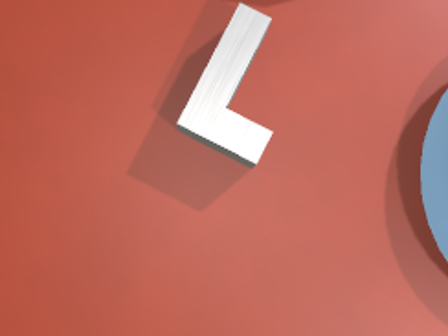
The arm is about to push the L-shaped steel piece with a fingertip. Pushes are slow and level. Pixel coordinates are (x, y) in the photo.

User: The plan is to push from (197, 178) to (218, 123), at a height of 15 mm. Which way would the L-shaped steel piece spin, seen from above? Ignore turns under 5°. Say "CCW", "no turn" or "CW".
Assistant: no turn
